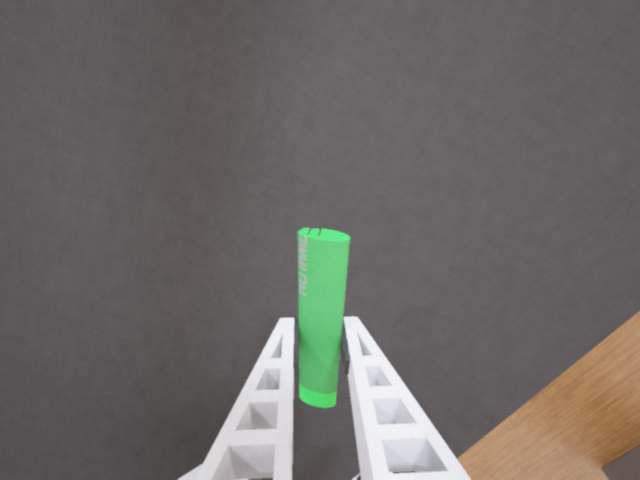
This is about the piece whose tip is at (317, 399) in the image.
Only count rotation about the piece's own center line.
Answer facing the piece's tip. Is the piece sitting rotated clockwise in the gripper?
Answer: No
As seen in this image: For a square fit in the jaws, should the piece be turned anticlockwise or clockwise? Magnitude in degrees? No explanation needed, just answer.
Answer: 16° anticlockwise
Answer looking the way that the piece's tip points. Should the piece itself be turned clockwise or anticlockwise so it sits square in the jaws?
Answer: Anticlockwise
